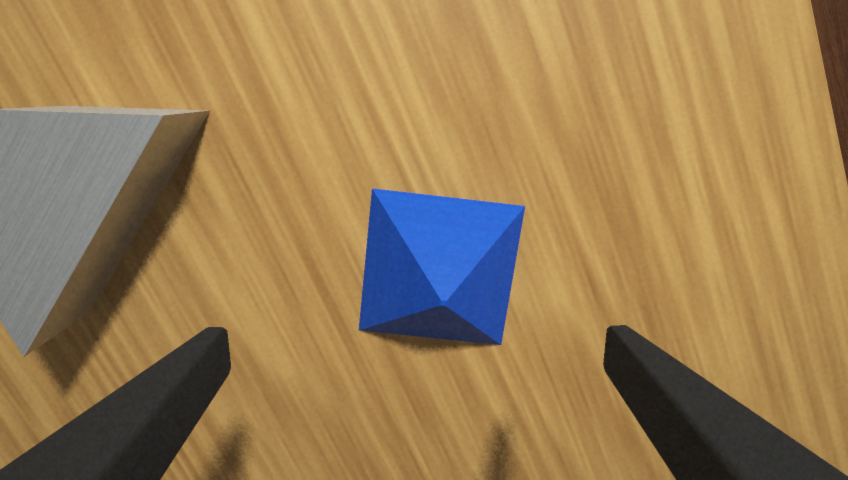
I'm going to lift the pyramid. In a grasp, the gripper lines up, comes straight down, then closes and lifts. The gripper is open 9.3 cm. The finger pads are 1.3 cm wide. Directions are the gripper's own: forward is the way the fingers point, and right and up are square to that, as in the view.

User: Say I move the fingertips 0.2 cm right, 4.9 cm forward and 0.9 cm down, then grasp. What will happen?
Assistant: It slips out of the fingers as they lift.
